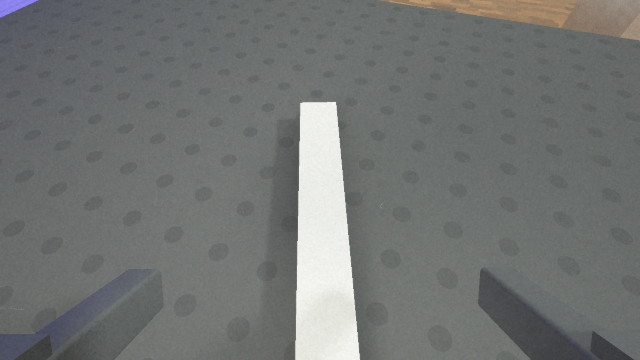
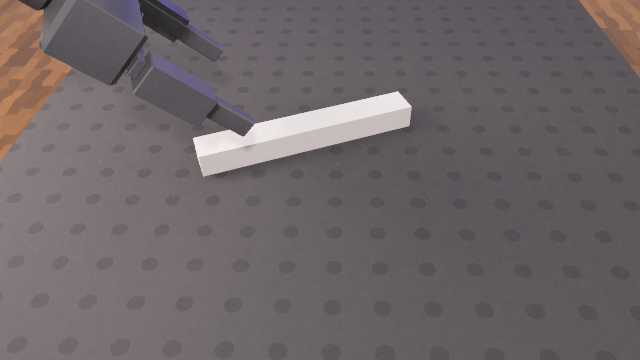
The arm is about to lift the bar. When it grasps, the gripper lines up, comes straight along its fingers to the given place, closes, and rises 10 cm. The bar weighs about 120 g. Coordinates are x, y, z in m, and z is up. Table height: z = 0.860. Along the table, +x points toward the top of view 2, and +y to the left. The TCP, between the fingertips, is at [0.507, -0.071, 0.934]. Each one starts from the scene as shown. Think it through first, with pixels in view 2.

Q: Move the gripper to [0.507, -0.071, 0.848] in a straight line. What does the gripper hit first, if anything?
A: Path of the gripper's tip: [231, 86] to [244, 164]
Height above the table: 0.074 m to -0.012 m
After 0.070 m, a finger hits the table at [251, 195].
Answer: The table

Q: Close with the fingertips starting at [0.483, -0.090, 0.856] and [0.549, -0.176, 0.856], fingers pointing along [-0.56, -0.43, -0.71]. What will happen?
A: Open fingertips: [261, 174] and [353, 129]
Their height above the table: -0.004 m
Way in: a finger hits the bar at [228, 137].
Answer: A finger hits the bar on the way in.

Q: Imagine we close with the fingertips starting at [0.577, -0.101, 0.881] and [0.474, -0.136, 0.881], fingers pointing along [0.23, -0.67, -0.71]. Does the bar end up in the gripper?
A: Open fingertips: [277, 93] and [311, 158]
Their height above the table: 0.021 m
Way in: clear.
The fingers overlap it by 0.010 m from their tips.
Width at the pads: 0.029 m
Once gripped, the pads press on it head-on.
Weight: about 120 g
Center of mass: [306, 131]
The pads can hold that.
Answer: Yes
